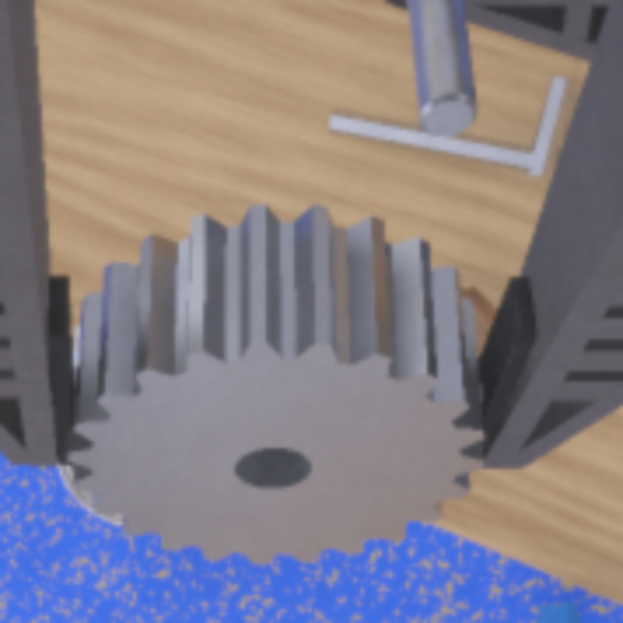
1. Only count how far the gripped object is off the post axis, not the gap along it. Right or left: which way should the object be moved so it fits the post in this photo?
right
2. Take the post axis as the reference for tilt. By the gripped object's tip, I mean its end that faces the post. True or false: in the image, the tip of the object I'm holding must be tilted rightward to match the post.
False
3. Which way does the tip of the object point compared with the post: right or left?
Right
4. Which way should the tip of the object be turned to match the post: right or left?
Left
